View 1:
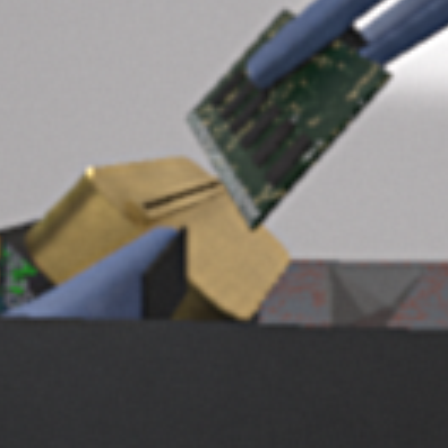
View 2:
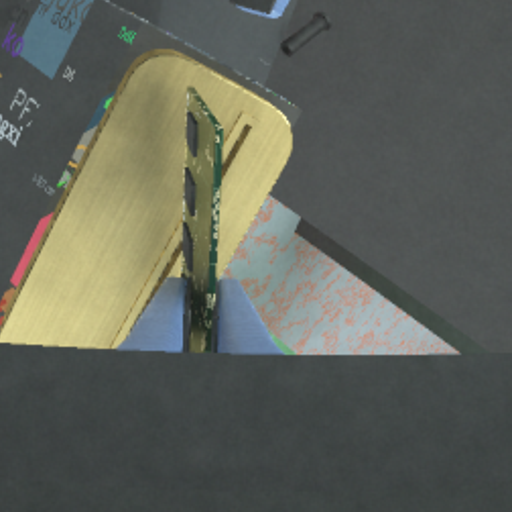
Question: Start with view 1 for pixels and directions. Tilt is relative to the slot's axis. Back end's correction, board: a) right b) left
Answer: a
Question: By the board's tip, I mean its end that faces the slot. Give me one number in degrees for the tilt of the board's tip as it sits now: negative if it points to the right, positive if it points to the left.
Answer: -2.1°
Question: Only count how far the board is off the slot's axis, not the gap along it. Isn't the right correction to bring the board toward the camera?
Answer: No
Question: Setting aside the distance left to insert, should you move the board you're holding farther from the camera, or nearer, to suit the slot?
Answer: Farther
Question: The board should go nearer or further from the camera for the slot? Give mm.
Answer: Further, 7.7 mm.
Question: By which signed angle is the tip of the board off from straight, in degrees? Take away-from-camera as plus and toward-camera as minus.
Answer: -2.0°
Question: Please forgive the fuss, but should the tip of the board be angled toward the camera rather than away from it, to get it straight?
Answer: No
